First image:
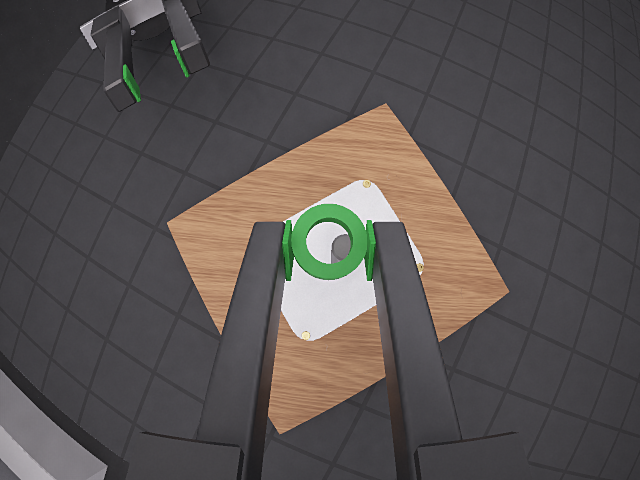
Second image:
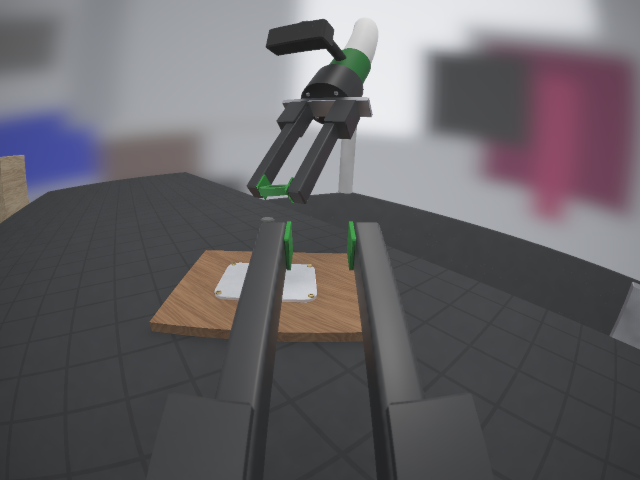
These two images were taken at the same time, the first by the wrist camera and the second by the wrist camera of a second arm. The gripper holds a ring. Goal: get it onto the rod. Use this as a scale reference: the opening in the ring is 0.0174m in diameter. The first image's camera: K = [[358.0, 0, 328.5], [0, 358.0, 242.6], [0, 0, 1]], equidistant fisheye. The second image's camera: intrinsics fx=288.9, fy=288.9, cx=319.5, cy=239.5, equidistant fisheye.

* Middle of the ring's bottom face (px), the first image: x=328, y=243
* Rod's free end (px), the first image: x=345, y=247
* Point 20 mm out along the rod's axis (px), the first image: x=347, y=238
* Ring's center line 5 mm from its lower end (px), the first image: x=329, y=241
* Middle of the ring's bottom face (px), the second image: x=276, y=193
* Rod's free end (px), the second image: x=267, y=218
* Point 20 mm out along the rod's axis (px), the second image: x=267, y=196
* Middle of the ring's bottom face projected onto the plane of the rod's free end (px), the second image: x=275, y=219
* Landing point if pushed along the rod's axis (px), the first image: x=328, y=253
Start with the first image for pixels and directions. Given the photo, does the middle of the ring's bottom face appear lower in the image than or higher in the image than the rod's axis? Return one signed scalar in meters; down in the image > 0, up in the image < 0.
0.0027
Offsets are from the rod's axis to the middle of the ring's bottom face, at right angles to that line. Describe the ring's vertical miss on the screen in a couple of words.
Too far down
